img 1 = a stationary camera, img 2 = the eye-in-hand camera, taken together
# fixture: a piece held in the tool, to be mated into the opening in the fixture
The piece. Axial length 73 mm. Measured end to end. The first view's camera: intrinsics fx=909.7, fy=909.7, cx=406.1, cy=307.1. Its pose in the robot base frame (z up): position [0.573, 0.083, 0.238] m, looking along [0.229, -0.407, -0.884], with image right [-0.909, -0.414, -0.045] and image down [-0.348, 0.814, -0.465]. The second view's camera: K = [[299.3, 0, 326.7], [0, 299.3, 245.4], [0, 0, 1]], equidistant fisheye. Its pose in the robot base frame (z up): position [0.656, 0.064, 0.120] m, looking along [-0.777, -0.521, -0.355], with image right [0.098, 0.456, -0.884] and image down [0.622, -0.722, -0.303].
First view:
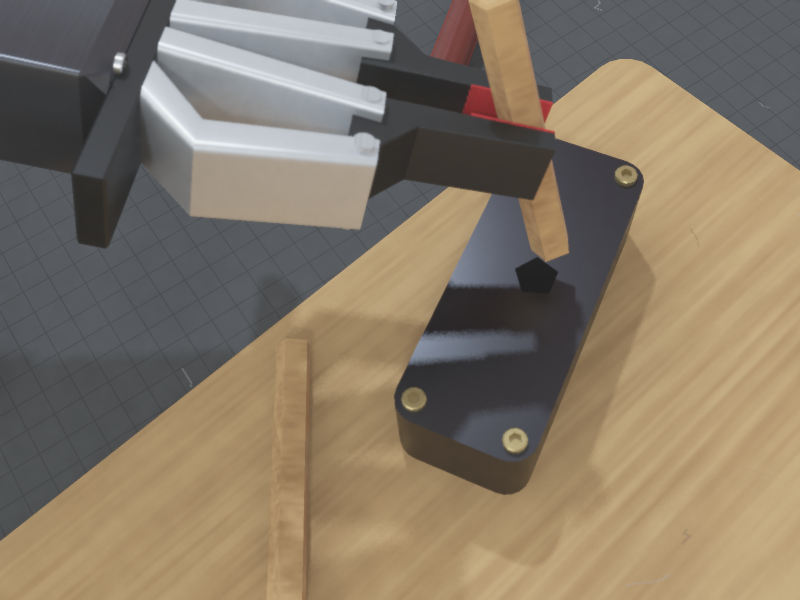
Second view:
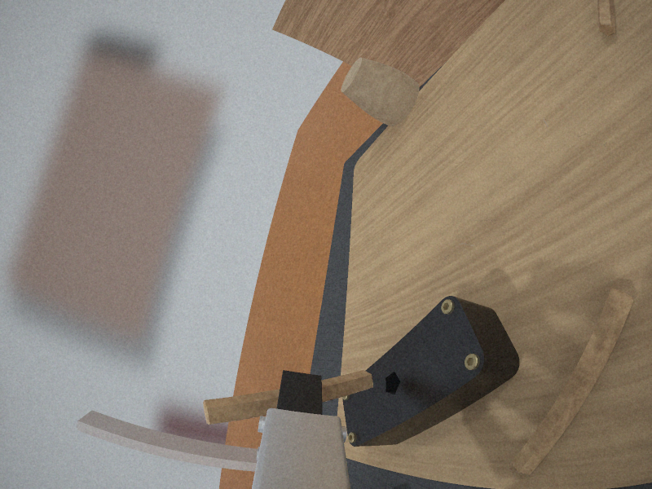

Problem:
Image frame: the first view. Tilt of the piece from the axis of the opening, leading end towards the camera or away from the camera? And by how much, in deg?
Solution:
11° towards
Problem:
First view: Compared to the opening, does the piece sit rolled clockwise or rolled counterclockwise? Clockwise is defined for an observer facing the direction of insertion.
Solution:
Counterclockwise
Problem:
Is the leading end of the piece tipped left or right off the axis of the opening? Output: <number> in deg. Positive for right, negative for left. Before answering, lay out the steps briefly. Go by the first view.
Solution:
Leading end at (552, 248)
50 mm back along its center line: (515, 88)
If it were straight, that would be at (575, 120)
The difference has a component of 65.7 px left
At about 4.81 px/mm, that's 65.7 / 4.81 = 13.7 mm
Its tail end leans asin(13.7 / 50) = 16° that way, so its leading end points right
Final answer: 16
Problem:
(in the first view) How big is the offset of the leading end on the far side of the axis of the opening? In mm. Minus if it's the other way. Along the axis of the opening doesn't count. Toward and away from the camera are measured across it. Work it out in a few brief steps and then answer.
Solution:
The first view: leading end at (552, 248), opening at (536, 276)
The second view: leading end at (368, 379), opening at (392, 383)
Let g be the gap along the axis, d the offset away from the first view's camera, and s the offset to the right in the first view
s ≈ 2.8 mm
In the first view it looks 7.6 mm out along the axis: 0.5 g + 0.87 d - 0.01 s = 7.6
In the second view it looks 11.3 mm out along the axis: 0.78 g + 0.47 d + 0.42 s = 11.3
Solving: g = 11.8 mm, d = 2.0 mm
Final answer: 2.0
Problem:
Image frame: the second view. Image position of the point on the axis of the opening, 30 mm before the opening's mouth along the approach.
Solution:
(336, 377)
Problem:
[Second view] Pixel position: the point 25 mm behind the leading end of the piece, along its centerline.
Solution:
(320, 392)
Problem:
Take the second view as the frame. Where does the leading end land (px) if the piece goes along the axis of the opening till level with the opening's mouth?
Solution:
(388, 381)
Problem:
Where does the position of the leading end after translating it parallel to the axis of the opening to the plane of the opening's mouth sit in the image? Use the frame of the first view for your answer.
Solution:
(547, 271)
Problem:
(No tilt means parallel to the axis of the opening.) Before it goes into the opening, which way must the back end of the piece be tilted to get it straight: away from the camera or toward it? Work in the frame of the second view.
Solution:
The back end must be tilted 3° away from the camera.
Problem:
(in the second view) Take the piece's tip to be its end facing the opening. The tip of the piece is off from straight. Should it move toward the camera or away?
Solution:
toward
